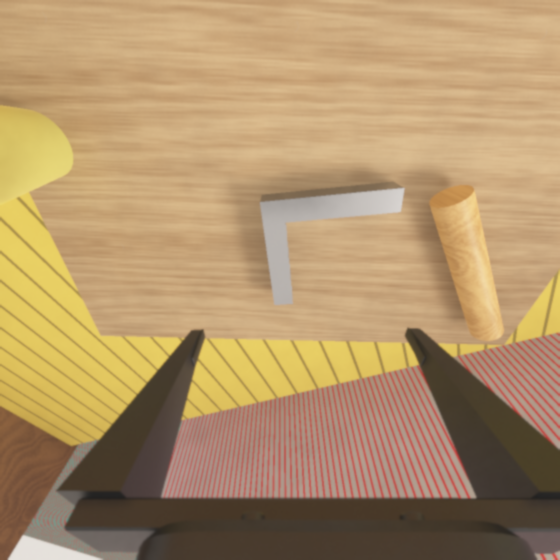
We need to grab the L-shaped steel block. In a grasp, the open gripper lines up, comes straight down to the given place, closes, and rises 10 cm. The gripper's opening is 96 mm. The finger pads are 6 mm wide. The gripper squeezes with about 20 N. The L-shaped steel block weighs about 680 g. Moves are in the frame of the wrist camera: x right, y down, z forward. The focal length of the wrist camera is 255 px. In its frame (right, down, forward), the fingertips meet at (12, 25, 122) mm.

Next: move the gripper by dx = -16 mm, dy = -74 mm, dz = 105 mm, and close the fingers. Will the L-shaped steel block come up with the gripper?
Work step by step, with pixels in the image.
Open fingertips: (221, 225) and (329, 224)
Their height above the table: 12 mm
Way in: clear.
The fingers overlap it by 11 mm from their tips.
Width at the pads: 18 mm
Once gripped, the pads press on it about 5° from head-on.
Weight: about 680 g
Center of mass: (305, 230), 29 mm horizontally from the middle of where it's gripped
The pads can hold that.
Answer: Yes.
